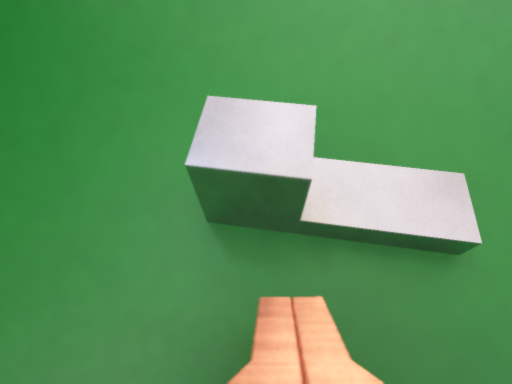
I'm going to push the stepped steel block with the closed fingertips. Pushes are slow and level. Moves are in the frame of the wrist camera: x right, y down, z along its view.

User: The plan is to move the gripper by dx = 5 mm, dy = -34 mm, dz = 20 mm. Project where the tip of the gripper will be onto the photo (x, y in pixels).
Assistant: (299, 201)

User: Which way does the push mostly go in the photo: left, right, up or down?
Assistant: up

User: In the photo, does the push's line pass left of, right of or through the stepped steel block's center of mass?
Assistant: Through it

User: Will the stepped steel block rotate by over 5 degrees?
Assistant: No
